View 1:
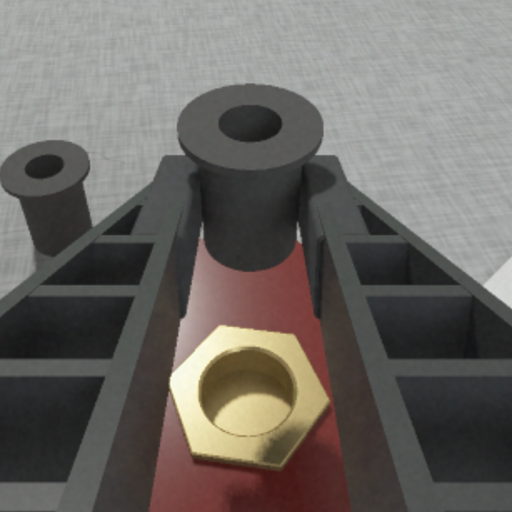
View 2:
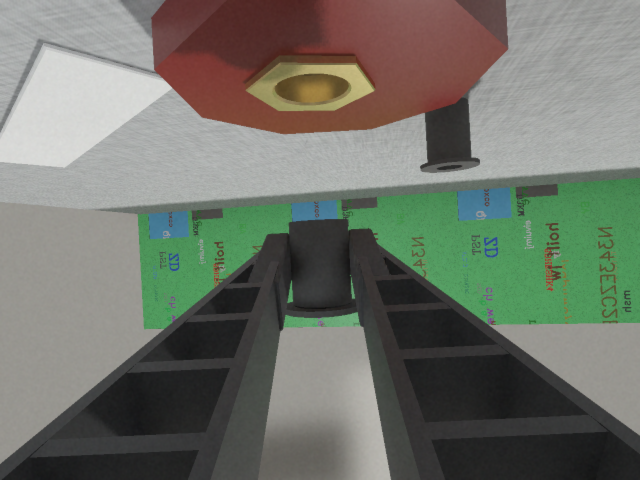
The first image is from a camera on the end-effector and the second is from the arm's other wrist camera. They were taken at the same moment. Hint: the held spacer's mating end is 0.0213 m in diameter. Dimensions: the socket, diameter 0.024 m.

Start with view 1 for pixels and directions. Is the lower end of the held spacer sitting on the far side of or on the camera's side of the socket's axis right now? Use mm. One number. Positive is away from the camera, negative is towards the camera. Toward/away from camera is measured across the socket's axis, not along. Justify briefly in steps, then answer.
View 1: leading end at (250, 236), socket at (247, 388)
View 2: leading end at (318, 221), socket at (311, 91)
Let g be the gap along the axis, d the offset away from view 1's camera, and s the offset to the right in view 1
s ≈ 0.6 mm
In view 1 it looks 33.0 mm out along the axis: 0.51 g + 0.86 d = 33.0
In view 2 it looks 43.6 mm out along the axis: 0.93 g + 0.37 d + 0.01 s = 43.6
Solving: g = 41.4 mm, d = 13.8 mm
Final answer: 13.8
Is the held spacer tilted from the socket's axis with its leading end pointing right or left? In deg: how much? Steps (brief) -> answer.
Leading end at (250, 236)
30 mm back along its center line: (250, 130)
If it were straight, that would be at (250, 130)
The difference has a component of 0.0 px right
At about 5.04 px/mm, that's 0.0 / 5.04 = 0.0 mm
Its back end leans asin(0.0 / 30) = 0° that way
Final answer: 0 degrees
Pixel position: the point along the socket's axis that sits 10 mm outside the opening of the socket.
(247, 366)
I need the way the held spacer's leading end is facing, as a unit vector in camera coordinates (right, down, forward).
[0.00, 0.77, 0.64]
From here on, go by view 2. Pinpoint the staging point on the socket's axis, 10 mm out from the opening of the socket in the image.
(313, 122)
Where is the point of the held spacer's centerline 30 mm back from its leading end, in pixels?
(322, 304)
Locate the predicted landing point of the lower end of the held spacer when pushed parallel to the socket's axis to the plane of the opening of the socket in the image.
(311, 106)
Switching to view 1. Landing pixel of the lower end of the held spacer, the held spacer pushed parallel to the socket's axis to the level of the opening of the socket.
(249, 342)
